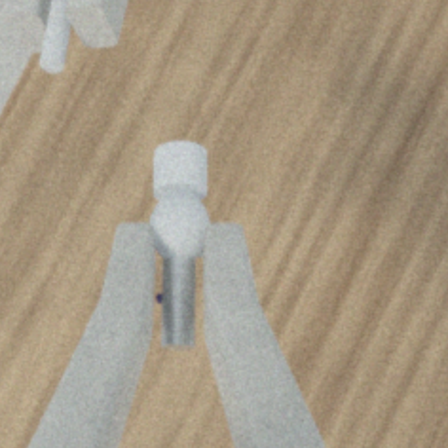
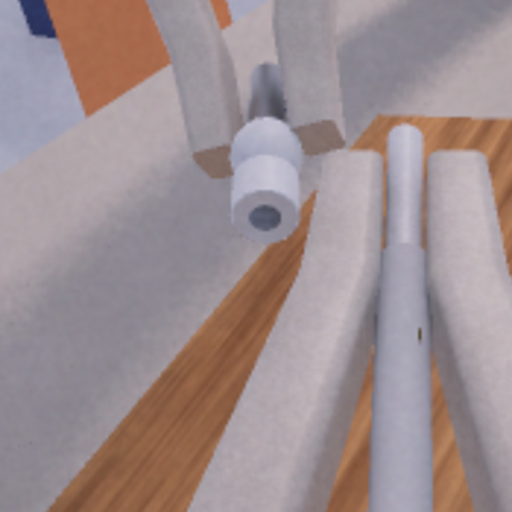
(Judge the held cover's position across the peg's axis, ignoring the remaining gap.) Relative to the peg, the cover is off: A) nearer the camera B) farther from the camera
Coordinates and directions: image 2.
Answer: B

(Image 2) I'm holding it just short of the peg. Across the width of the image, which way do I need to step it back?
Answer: To the right.

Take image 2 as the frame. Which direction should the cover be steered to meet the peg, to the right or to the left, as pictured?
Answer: It should be steered to the right.

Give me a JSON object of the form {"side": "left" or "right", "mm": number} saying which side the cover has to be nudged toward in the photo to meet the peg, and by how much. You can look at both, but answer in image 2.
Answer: {"side": "right", "mm": 23.8}

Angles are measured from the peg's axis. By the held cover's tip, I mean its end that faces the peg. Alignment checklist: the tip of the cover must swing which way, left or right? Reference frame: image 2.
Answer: left

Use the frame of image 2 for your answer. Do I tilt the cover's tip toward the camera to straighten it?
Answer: No.
